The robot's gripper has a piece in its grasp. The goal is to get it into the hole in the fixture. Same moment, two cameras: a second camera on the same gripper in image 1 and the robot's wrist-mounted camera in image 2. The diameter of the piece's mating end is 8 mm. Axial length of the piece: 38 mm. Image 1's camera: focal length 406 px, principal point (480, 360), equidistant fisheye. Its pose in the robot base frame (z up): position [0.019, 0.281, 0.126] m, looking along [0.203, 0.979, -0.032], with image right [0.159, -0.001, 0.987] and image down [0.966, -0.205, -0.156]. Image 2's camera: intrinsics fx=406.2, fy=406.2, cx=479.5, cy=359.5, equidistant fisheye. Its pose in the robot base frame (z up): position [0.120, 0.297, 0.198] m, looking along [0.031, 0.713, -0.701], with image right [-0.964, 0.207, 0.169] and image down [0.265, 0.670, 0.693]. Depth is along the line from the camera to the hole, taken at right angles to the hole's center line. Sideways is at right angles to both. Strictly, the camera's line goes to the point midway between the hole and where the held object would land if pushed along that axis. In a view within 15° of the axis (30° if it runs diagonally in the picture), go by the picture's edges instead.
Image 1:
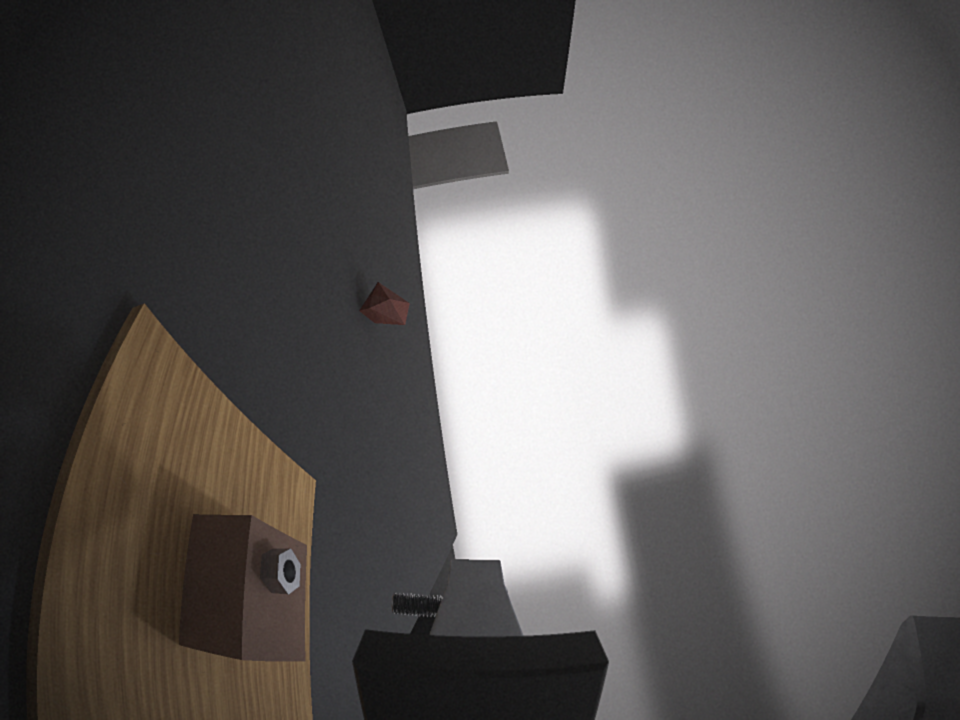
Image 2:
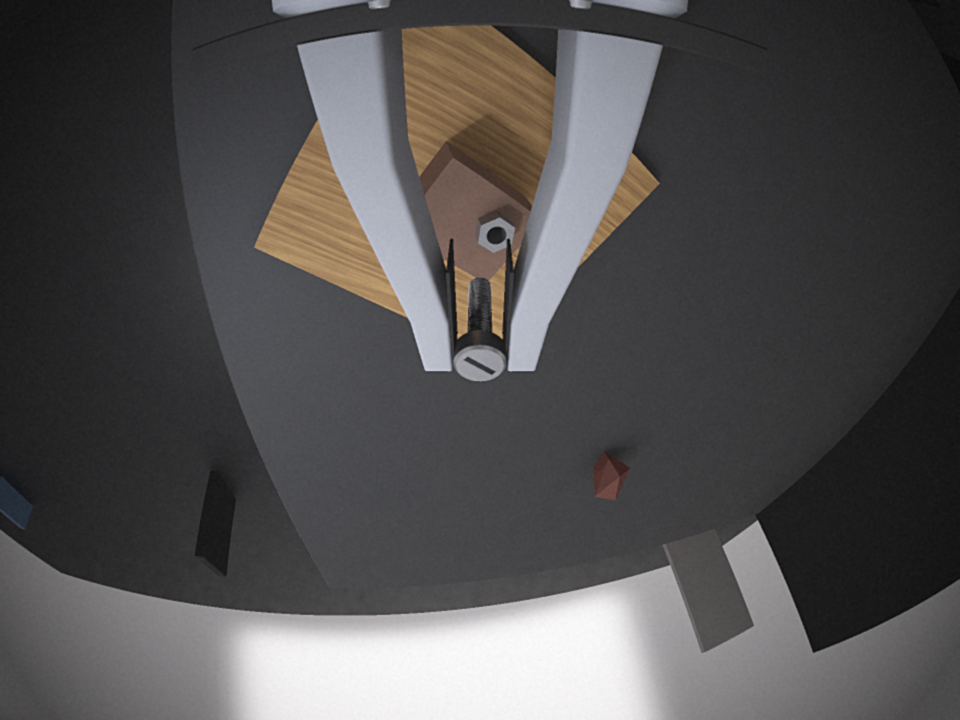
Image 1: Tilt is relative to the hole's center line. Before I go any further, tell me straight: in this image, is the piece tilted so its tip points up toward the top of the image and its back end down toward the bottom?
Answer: Yes

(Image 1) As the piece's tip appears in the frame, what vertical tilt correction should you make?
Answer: Tip tilted down

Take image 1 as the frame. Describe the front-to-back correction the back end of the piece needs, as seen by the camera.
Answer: Leaning toward the camera

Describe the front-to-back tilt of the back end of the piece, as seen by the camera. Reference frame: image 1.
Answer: Leaning away from the camera

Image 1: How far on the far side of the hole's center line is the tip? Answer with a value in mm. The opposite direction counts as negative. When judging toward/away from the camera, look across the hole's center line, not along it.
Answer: 7.1

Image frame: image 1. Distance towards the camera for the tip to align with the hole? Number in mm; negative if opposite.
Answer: 7.1
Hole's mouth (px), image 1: (289, 571)
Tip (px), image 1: (393, 603)
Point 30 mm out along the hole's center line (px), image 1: (366, 571)
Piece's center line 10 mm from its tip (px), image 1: (422, 605)
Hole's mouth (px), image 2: (496, 235)
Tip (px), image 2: (479, 285)
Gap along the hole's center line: 36.4 mm
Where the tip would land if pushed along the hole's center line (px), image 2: (465, 238)
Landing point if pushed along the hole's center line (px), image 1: (300, 602)
